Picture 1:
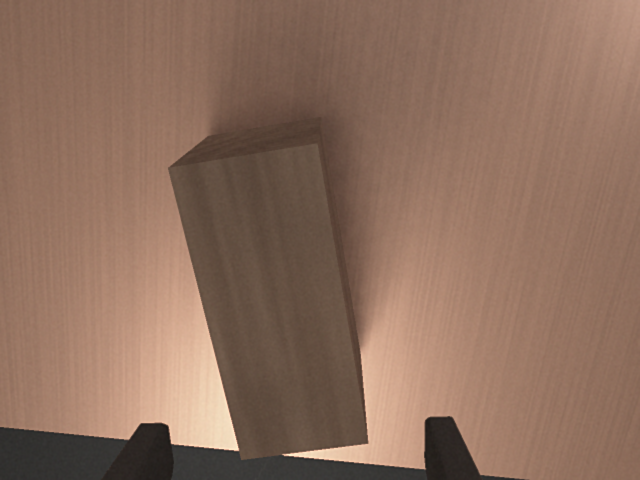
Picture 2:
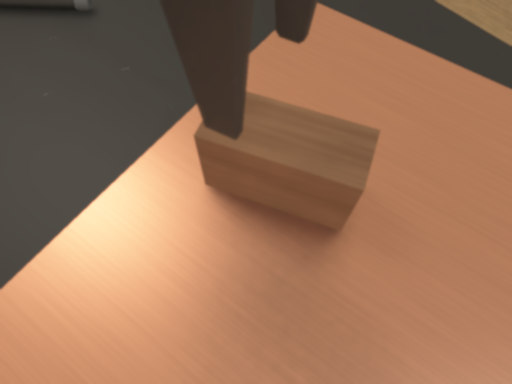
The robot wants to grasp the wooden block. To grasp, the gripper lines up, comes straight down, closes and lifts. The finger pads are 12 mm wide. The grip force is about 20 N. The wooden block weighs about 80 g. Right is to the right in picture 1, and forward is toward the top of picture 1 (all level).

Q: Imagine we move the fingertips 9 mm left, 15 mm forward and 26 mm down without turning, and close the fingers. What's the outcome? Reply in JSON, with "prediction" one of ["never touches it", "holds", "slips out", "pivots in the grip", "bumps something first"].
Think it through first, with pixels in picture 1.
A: Open fingertips: (158, 320) and (374, 314)
Their height above the table: 54 mm
Way in: clear.
Between the pads: nothing. They close 7 mm short of it.
Answer: {"prediction": "never touches it"}

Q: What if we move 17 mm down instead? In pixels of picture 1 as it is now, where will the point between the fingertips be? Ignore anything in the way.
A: (301, 395)

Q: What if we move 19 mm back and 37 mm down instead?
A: (305, 412)

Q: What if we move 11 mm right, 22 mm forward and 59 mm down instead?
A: (347, 242)

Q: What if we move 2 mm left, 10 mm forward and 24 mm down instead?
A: (293, 340)

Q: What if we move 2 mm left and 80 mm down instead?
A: (306, 285)

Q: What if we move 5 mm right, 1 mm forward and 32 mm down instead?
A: (323, 357)

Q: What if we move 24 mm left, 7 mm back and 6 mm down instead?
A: (188, 452)
